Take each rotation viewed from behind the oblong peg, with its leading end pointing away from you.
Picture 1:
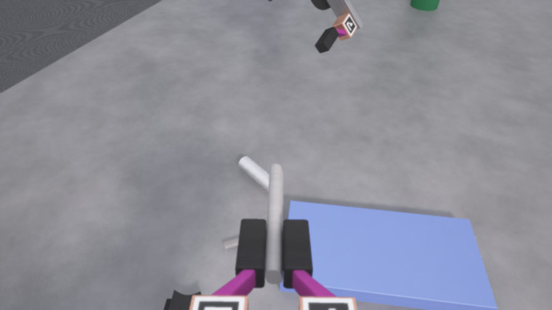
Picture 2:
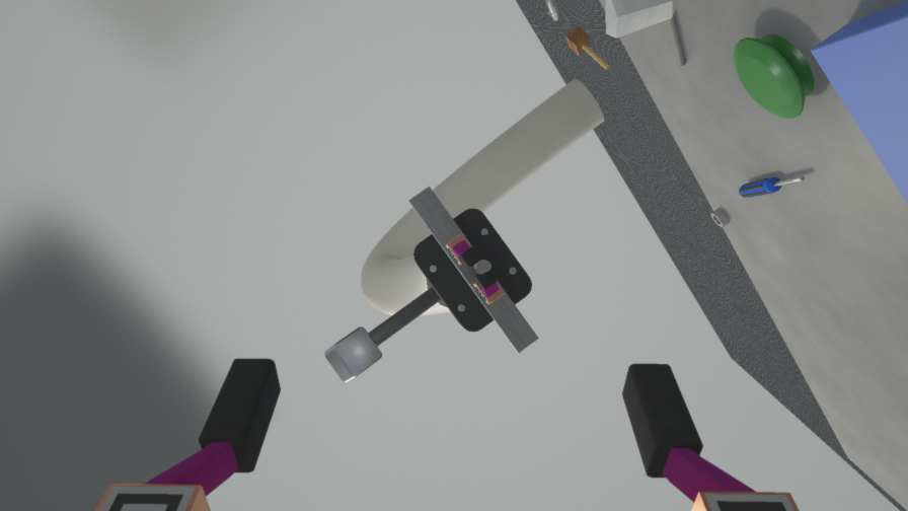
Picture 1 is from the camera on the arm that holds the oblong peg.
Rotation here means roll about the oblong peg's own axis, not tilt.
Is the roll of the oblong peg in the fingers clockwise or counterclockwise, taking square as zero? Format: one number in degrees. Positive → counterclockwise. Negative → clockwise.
10
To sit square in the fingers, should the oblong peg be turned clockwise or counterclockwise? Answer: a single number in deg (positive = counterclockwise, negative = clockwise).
-10
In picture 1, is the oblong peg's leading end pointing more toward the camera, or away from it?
away
